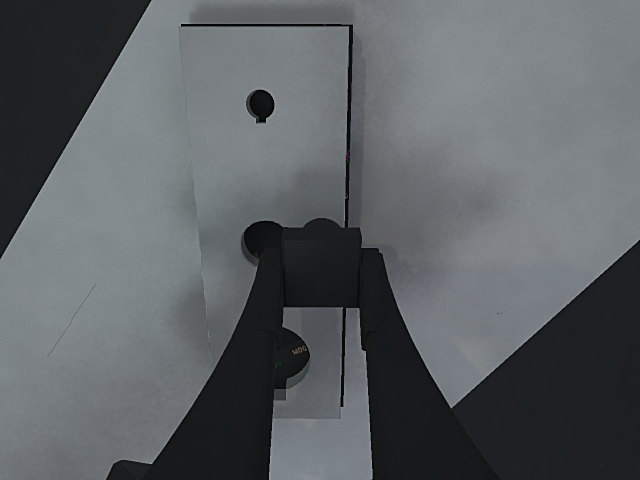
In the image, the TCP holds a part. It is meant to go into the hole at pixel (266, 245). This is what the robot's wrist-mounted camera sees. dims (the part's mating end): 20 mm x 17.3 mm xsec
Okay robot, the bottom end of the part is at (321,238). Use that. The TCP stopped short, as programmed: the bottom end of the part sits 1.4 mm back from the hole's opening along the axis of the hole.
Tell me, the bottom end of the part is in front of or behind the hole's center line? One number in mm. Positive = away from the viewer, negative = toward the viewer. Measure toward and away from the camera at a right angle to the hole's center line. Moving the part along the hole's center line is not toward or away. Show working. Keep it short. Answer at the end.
Leading end at (321,238), hole at (266,245)
Gap along the axis ≈ 1.4 mm
Pushed straight in, it lands at (321,237)
Its miss has a component of 17.8 px toward the viewer
Scale that way ≈ 2.45 px/mm
Offset = 17.8 / 2.45 = 7.3 mm
=> -7.3

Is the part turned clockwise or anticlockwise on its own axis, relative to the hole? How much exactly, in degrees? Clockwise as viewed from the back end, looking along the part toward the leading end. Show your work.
Across its leading end, its midline runs from (302,238) to (341,238)
Matched to the hole, that would run from (302,238) to (341,238)
So it's rolled about 0°
=> 0°

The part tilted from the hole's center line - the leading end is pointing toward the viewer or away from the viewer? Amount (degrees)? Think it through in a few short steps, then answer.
If it were straight, the part would be seen about 20° from end-on
It's seen about 20° from end-on
Its back end leans 20 - 20 = 0°
=> 0°

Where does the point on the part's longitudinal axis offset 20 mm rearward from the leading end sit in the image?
(321,258)

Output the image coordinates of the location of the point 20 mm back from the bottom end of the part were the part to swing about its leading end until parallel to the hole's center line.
(321,258)
